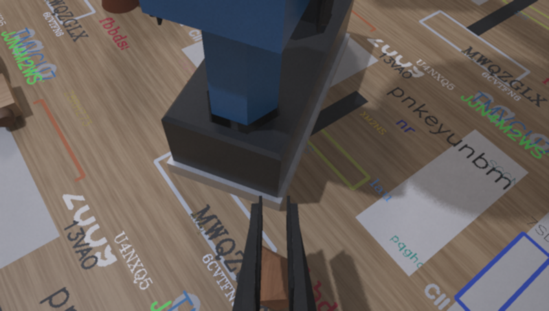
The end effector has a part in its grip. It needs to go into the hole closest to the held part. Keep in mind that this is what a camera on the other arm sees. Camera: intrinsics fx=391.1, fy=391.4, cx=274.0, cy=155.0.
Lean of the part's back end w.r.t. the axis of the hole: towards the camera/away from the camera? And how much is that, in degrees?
0°
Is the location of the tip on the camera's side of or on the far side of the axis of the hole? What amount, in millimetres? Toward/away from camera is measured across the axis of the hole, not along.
0 mm
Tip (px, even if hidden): [242, 98]
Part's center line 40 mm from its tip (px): [240, 11]
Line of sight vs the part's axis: 42°
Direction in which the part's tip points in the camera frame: [-0.05, 0.55, 0.83]
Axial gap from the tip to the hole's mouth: 3 mm
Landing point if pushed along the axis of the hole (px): [242, 102]
